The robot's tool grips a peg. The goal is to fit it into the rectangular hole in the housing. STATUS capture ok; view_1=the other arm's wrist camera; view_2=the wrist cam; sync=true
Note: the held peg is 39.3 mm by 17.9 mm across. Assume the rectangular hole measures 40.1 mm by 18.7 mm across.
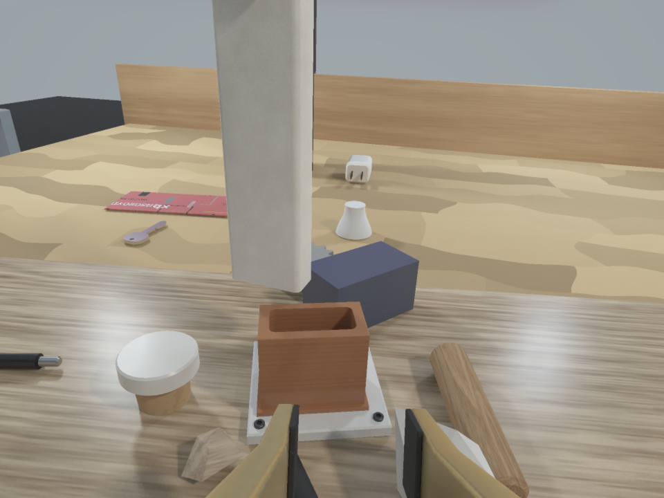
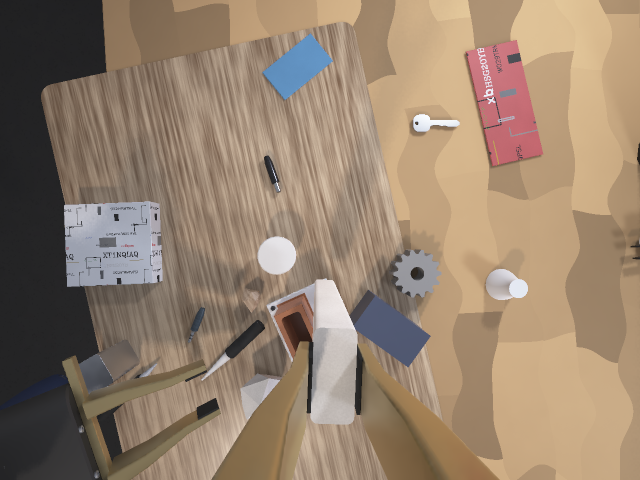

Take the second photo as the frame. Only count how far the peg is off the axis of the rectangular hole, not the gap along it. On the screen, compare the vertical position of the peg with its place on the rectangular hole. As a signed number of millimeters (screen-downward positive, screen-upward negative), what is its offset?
-31 mm
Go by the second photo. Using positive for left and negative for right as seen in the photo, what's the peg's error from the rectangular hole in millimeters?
-23 mm
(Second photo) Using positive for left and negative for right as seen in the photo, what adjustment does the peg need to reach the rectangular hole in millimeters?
+23 mm
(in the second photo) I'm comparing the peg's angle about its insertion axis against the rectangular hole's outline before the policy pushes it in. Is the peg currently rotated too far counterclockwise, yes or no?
No.
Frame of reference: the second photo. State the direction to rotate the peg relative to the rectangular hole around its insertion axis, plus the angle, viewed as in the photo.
counterclockwise, 26°
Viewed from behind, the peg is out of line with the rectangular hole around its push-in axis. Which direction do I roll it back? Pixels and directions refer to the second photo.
Counterclockwise
